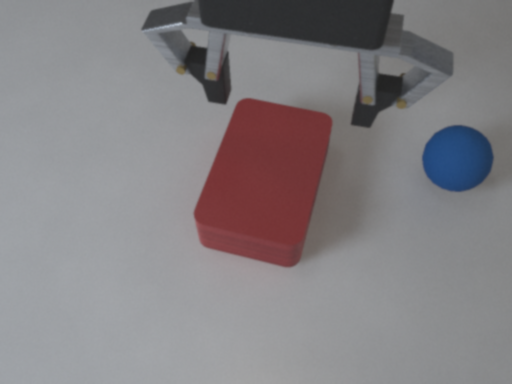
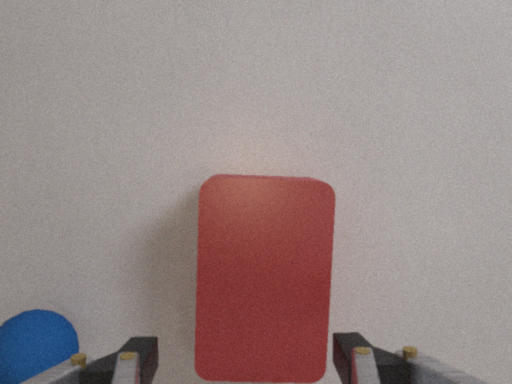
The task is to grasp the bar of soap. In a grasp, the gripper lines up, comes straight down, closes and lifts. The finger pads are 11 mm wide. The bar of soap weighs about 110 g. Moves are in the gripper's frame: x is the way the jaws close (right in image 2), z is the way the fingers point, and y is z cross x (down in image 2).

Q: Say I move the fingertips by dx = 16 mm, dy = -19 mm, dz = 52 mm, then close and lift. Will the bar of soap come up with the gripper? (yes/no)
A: no
